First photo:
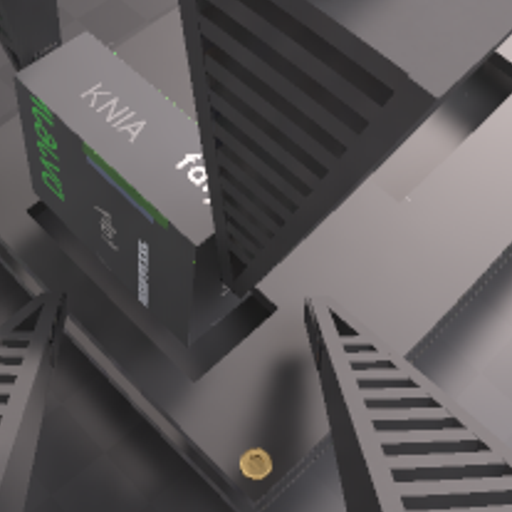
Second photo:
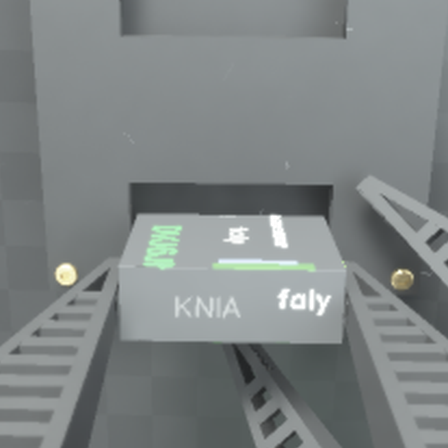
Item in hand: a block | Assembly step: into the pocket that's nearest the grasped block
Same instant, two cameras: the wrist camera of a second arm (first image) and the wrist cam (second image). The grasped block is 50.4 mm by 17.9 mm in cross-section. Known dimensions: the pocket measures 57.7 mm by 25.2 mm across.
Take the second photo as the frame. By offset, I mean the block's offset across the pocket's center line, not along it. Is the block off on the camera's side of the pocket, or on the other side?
the other side
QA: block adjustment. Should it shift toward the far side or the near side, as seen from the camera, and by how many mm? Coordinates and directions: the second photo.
Near side, 2.2 mm
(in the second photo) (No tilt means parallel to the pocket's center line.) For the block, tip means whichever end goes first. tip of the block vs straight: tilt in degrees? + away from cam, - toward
+3°
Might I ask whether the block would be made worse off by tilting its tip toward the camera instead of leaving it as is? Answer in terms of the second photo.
No
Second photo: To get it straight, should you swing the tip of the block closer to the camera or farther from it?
closer
